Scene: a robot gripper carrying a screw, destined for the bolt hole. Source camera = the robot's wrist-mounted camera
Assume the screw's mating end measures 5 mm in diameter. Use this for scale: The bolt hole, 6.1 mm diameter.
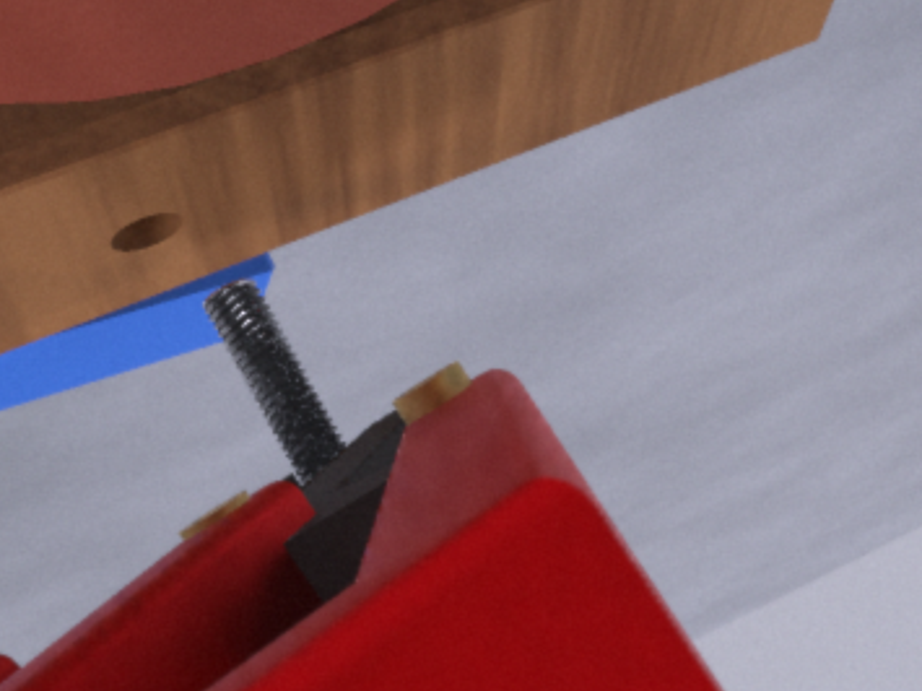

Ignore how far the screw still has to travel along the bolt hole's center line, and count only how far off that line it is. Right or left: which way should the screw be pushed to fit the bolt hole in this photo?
It should be pushed to the left.
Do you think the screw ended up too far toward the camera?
No
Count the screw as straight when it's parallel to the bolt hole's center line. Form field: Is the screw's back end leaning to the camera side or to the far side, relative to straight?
The back end leans 3° to the far side.
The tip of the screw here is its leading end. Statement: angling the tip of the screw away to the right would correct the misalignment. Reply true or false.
true
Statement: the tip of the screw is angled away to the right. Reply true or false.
false
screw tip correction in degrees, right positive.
3
